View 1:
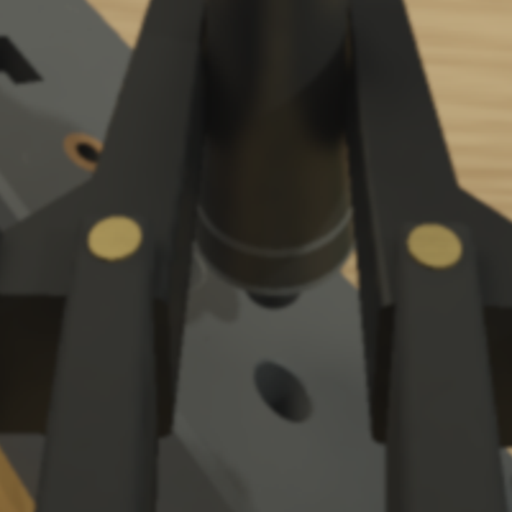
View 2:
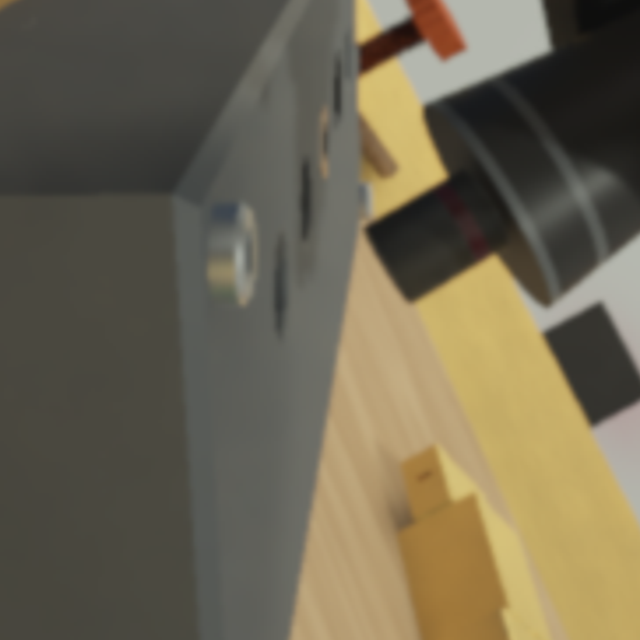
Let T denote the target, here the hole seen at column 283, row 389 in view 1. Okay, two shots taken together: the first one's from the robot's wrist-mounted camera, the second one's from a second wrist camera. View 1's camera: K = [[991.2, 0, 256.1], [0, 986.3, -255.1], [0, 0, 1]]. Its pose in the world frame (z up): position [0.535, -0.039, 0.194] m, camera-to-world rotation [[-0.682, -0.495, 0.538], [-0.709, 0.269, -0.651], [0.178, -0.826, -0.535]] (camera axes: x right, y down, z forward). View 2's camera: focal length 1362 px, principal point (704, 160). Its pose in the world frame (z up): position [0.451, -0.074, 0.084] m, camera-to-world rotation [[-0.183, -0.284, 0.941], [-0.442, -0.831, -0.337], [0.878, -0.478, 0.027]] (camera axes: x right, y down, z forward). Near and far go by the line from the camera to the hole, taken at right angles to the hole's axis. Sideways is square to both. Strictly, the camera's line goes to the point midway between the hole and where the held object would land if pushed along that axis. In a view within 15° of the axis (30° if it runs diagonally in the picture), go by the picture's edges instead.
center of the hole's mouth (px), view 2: (281, 286)
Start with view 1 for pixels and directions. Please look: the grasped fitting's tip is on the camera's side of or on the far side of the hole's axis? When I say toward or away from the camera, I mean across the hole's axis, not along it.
far side
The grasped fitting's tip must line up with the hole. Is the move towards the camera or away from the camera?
towards
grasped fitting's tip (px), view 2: (385, 266)
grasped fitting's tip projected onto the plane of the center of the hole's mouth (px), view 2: (293, 268)
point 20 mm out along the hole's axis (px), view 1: (360, 275)
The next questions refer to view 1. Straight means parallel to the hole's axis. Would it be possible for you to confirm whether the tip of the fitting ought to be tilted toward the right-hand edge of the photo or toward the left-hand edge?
It ought to be tilted toward the left-hand edge.
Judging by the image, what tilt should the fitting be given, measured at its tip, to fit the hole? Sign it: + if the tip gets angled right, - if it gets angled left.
-22.4°
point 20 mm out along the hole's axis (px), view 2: (522, 282)
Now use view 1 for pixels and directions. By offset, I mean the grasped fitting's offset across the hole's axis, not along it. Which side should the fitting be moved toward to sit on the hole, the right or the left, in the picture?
right
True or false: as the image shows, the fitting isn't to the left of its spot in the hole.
False
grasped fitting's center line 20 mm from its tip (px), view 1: (274, 171)
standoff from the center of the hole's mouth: 8.1 mm
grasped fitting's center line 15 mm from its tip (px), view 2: (524, 184)
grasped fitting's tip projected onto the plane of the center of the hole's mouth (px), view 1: (244, 328)
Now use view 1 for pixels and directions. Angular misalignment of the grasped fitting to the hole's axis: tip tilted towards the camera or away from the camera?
away
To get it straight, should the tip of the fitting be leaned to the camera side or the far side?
Lean it 22.8° to the camera side.
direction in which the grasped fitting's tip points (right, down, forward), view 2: [-0.81, 0.50, -0.31]
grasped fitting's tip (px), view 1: (273, 284)
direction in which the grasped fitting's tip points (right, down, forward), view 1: [0.00, 0.94, 0.33]
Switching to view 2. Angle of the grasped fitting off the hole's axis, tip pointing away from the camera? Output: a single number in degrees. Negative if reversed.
-7.3
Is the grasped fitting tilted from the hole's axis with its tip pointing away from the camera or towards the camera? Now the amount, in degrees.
7.3° towards
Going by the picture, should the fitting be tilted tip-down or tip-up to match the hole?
tip-up
